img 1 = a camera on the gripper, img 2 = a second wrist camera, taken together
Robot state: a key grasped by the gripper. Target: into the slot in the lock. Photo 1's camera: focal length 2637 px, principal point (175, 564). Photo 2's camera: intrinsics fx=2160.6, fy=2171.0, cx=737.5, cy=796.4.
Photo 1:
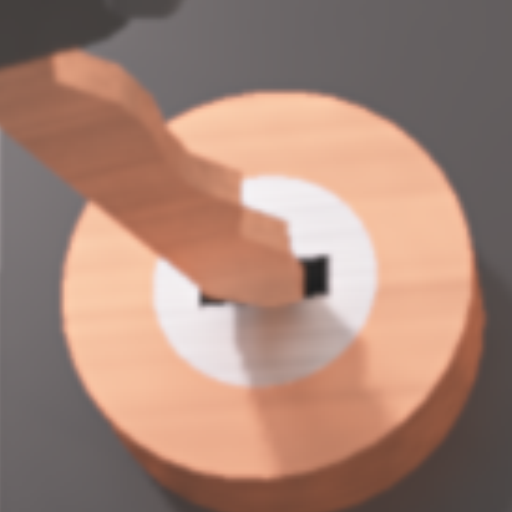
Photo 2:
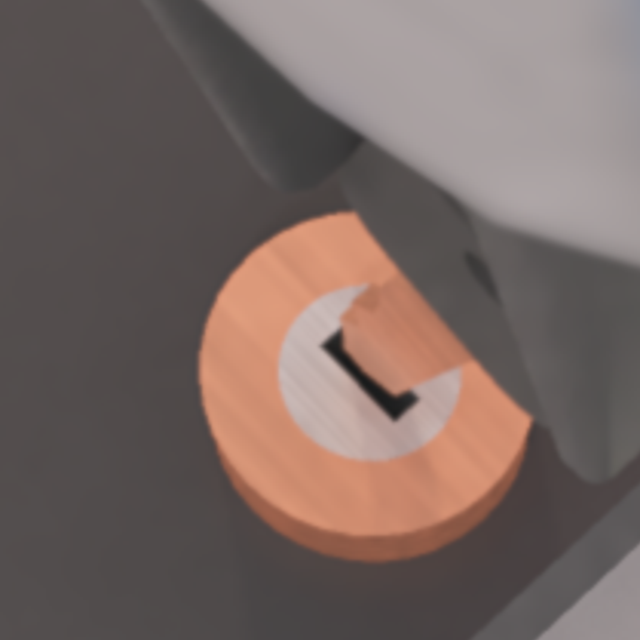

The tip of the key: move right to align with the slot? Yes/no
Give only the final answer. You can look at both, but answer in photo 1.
No

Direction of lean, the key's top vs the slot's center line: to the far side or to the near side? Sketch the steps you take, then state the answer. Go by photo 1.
Tip at (285, 288)
30 mm back along its center line: (30, 67)
If it were straight, that would be at (192, 51)
The difference has a component of 59.0 px to the far side
At about 18.4 px/mm, that's 59.0 / 18.4 = 3.2 mm
Its top leans asin(3.2 / 30) = 6° that way, so its tip points to the near side
Answer: Far side

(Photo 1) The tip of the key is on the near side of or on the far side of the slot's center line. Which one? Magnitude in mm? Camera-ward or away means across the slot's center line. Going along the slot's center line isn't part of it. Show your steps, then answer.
Photo 1: tip at (285, 288), slot at (264, 281)
Photo 2: tip at (365, 350), slot at (370, 372)
Let g be the gap along the axis, d the offset away from photo 1's camera, and s the offset to the right in photo 1
s ≈ 1.0 mm
In photo 1 it looks -0.9 mm out along the axis: 0.41 g + 0.91 d - 0.01 s = -0.9
In photo 2 it looks 1.6 mm out along the axis: 0.3 g - 0.82 d + 0.48 s = 1.6
Solving: g = 0.5 mm, d = -1.2 mm
Answer: Near side, 1.2 mm

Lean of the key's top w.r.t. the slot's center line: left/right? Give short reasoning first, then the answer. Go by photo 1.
Tip at (285, 288)
30 mm back along its center line: (30, 67)
If it were straight, that would be at (192, 51)
The difference has a component of 157.0 px left
At about 20.83 px/mm, that's 157.0 / 20.83 = 7.5 mm
Its top leans asin(7.5 / 30) = 14° that way, so its tip points right
Answer: Left
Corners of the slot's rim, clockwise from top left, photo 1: (198, 265), (330, 254), (331, 296), (198, 308)
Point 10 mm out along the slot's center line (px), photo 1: (236, 212)
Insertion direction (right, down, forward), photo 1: [0.19, 0.28, 0.94]
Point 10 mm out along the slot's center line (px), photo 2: (368, 327)
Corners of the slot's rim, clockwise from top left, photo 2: (319, 345), (346, 321), (421, 399), (394, 423)
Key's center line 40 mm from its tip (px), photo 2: (479, 282)
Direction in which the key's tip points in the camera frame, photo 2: [-0.32, -0.10, 0.94]
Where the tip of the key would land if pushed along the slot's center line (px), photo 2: (365, 353)
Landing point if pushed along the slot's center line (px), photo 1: (287, 291)

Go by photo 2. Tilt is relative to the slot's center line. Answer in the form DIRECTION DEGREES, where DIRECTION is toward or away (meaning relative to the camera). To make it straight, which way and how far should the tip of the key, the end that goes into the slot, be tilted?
toward 13
